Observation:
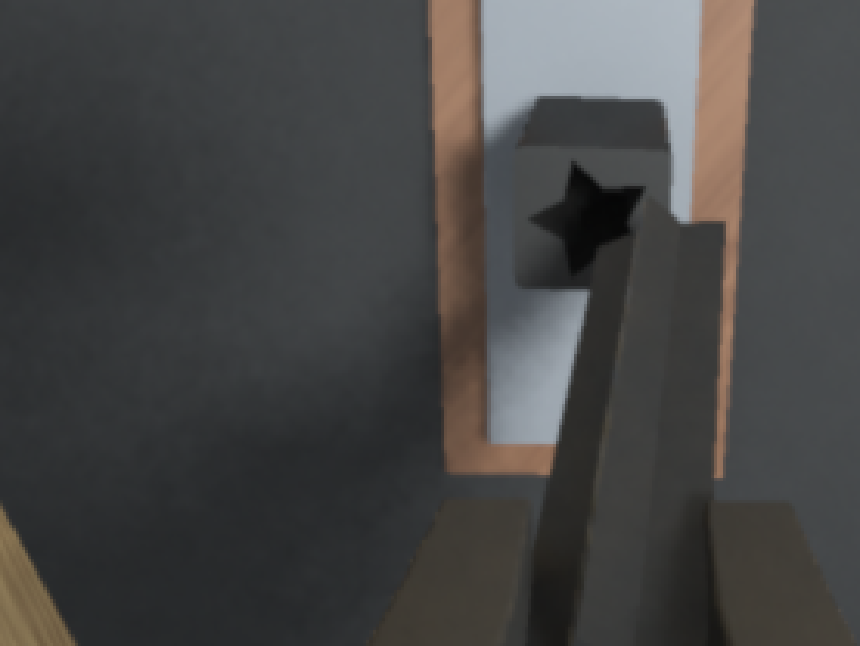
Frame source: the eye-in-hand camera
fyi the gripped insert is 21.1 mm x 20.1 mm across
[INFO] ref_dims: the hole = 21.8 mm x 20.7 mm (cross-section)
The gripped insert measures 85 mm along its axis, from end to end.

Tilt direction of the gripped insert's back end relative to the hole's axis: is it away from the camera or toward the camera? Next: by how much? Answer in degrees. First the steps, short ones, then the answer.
If it were straight, the gripped insert would be seen about 19° from end-on
It's seen about 32° from end-on
Its back end leans 32 - 19 = 13° away from the camera, so its leading end points toward the camera
Final answer: Away, 13°
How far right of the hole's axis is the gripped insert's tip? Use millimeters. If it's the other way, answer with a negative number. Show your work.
Leading end at [667, 252], hole at [592, 221]
Gap along the axis ≈ 21.3 mm
Pushed straight in, it lands at [664, 213]
Its miss has a component of 72.1 px right
Scale that way ≈ 5.72 px/mm
Offset = 72.1 / 5.72 = 12.6 mm
Final answer: 12.6
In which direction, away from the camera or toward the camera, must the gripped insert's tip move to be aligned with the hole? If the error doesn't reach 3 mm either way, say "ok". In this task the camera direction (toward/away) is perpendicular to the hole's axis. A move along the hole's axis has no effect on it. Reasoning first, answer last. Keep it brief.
Leading end at [667, 252], hole at [592, 221]
Gap along the axis ≈ 21.3 mm
Pushed straight in, it lands at [664, 213]
Its miss has a component of 8.2 px toward the camera
Scale that way ≈ 5.49 px/mm
Offset = 8.2 / 5.49 = 1.5 mm
Final answer: ok
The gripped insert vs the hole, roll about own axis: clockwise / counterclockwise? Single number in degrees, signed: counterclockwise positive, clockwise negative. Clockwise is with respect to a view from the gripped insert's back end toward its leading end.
0
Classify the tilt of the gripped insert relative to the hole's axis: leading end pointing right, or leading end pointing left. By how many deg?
Right, 5°
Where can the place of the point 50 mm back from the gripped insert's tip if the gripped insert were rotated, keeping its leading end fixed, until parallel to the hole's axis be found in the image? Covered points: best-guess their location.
[679, 386]
